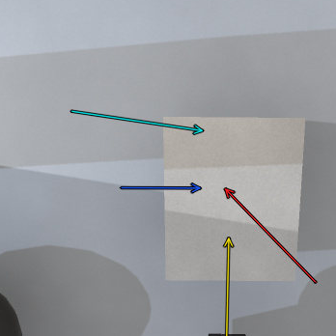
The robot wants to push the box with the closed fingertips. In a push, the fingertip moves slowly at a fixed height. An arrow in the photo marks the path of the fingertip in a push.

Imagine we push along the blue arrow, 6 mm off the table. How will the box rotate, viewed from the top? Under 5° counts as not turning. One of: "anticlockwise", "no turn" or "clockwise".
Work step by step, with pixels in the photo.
The push goes from [121, 187] to [199, 188].
In the photo, it goes mostly right.
The center of mass is at [229, 194]. Projected to the push's height, it's at [228, 190].
The push's line passes through the center of mass.
Pushing right, through the center of mass, slides it with almost no turn.
Answer: no turn
